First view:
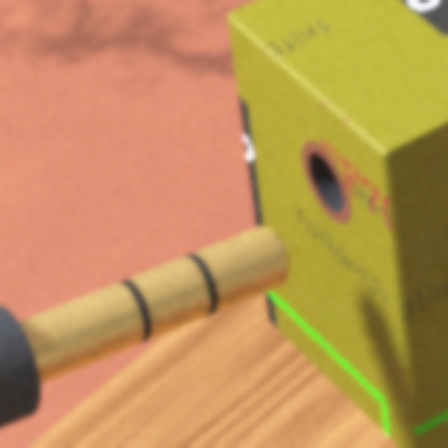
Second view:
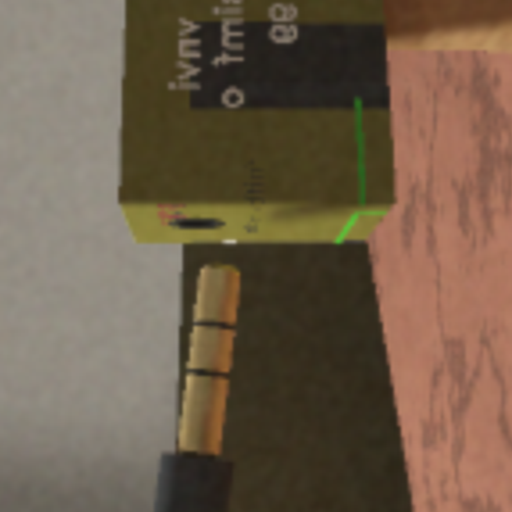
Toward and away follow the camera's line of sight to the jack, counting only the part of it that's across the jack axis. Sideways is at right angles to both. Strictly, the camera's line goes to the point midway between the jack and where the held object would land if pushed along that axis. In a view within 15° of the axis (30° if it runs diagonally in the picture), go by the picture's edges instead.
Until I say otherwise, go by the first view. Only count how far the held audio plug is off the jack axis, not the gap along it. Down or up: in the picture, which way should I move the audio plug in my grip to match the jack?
up
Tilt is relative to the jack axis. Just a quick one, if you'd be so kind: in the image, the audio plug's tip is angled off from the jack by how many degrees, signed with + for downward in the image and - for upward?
+5°
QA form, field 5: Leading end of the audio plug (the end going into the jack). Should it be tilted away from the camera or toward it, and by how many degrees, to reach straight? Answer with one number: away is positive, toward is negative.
-5°
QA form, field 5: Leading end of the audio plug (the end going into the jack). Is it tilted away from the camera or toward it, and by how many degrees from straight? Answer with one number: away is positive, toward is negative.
5°
